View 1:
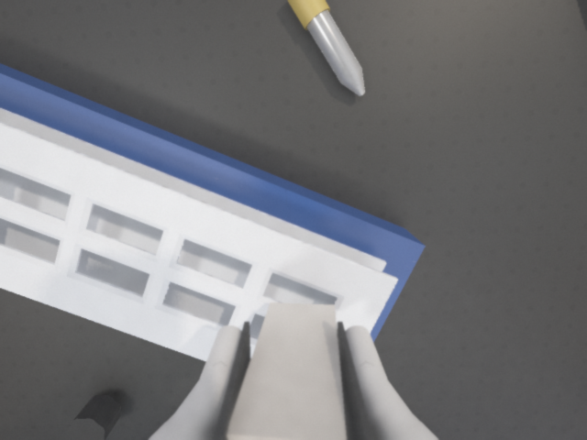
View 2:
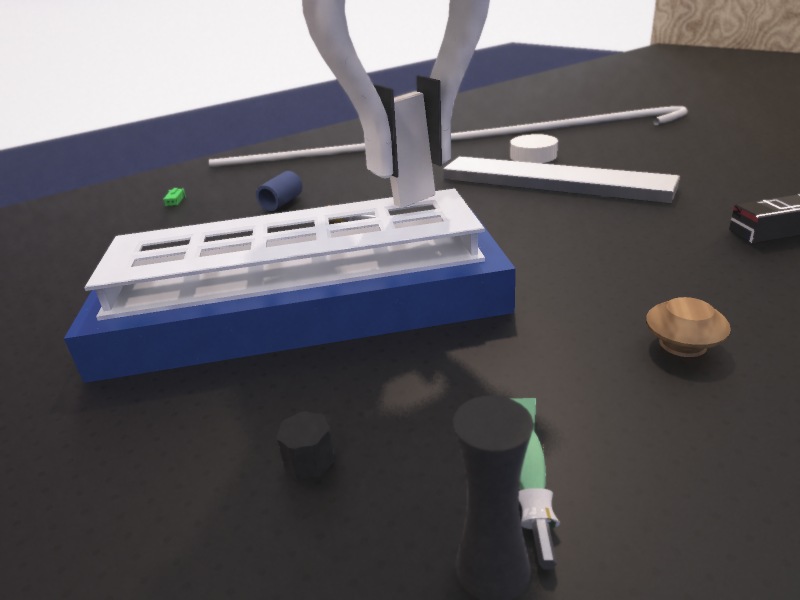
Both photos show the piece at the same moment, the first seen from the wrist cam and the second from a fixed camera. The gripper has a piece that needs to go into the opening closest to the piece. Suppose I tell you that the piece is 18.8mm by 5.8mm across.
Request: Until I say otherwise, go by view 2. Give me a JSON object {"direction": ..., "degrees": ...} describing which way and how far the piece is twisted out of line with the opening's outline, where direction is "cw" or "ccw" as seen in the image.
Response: {"direction": "ccw", "degrees": 22.1}
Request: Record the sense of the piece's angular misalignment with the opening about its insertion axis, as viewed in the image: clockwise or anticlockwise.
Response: anticlockwise
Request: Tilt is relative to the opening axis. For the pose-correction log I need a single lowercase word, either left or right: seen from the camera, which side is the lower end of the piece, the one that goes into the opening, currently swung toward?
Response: right
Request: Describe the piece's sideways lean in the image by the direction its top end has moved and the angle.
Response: Left, 3.8°
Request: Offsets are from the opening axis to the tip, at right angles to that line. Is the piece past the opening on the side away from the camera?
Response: No
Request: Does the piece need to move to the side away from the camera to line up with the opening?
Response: Yes
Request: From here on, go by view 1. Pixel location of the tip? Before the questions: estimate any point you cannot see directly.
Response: (302, 311)
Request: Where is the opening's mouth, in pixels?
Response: (300, 298)
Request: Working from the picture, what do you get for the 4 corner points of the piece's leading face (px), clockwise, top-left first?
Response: (272, 303), (332, 305), (332, 320), (272, 317)
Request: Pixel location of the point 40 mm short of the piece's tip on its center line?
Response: (288, 424)
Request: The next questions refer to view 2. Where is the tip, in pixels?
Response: (415, 200)
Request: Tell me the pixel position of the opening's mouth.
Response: (411, 207)
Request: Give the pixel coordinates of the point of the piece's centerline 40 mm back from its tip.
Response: (402, 112)
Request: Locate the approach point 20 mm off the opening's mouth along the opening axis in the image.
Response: (408, 165)
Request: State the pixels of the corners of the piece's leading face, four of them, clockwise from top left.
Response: (396, 205), (428, 193), (433, 195), (401, 208)
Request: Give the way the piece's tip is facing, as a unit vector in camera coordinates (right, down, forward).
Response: [0.15, 0.84, 0.51]
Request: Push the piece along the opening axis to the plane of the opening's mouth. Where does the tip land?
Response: (415, 208)
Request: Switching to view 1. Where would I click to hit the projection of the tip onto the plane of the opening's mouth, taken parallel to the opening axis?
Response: (302, 305)
